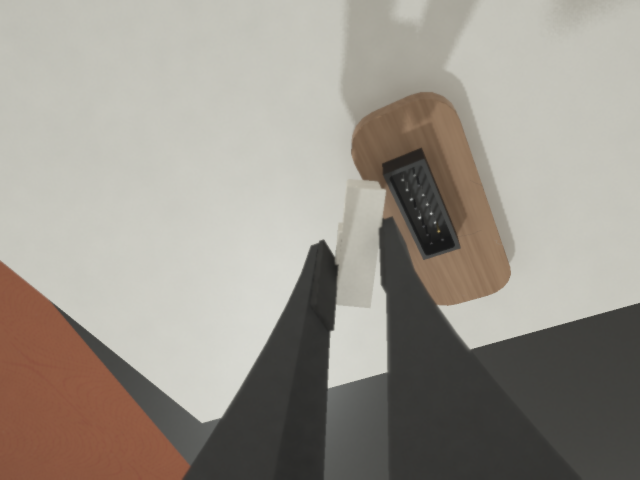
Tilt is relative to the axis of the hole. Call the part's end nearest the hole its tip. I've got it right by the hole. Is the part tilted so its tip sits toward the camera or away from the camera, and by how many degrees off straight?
Tip away from the camera, 19°
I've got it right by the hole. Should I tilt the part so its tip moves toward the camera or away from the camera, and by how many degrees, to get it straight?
Tip toward the camera, 19°
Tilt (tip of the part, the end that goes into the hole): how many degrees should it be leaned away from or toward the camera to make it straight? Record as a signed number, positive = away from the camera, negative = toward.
-19°
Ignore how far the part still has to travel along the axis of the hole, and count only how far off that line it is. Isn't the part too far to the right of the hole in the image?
No
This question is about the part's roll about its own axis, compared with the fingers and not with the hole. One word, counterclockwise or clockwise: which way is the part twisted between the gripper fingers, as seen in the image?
clockwise
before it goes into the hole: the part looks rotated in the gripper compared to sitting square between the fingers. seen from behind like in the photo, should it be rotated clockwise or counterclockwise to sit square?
counterclockwise
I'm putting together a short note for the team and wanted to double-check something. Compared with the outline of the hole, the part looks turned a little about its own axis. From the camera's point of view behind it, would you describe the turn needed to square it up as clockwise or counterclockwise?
Counterclockwise
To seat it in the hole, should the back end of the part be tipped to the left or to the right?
left
